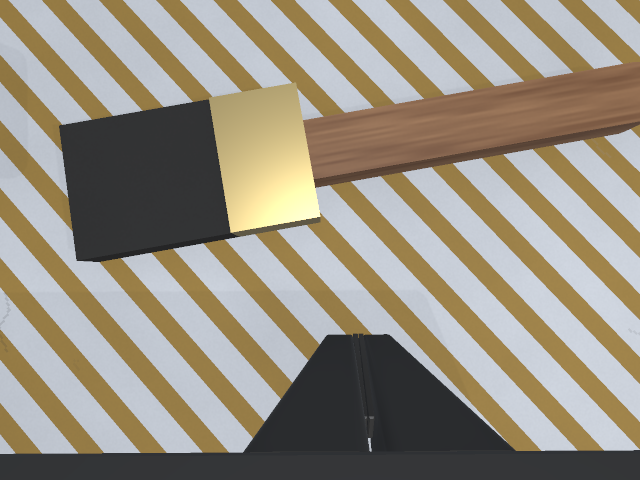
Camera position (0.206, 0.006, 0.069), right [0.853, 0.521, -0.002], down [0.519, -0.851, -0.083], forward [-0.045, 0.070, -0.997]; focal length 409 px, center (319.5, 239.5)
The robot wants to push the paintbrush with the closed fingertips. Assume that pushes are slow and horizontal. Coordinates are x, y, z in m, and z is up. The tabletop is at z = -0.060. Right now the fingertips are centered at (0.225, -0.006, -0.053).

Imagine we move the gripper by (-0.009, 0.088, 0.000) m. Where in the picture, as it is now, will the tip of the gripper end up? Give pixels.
(477, 80)

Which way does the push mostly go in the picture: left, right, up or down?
up

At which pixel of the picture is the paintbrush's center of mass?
(315, 154)

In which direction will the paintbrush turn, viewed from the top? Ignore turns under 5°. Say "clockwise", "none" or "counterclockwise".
counterclockwise

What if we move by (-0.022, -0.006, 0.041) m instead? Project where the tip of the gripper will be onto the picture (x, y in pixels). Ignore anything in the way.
(263, 342)

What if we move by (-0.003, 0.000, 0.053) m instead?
(369, 386)
